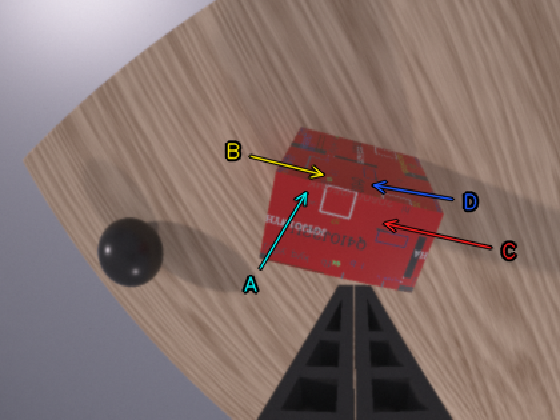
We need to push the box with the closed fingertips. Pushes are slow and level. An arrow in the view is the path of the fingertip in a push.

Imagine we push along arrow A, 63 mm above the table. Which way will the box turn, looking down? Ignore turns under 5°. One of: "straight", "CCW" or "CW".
CW
